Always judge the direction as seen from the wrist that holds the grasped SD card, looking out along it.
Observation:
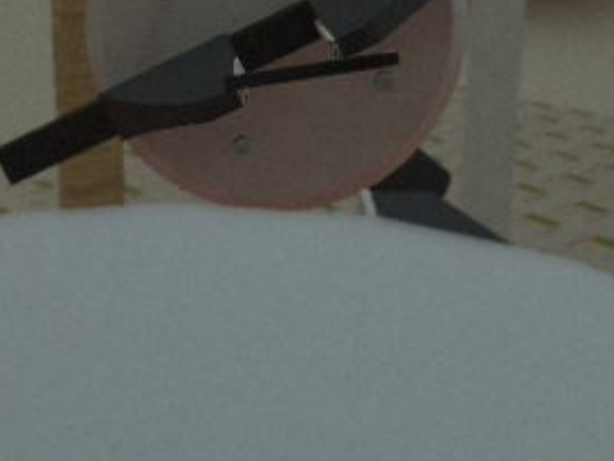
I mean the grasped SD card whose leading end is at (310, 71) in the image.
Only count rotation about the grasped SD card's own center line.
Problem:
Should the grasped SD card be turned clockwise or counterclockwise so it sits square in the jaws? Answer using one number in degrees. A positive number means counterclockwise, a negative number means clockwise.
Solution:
-17
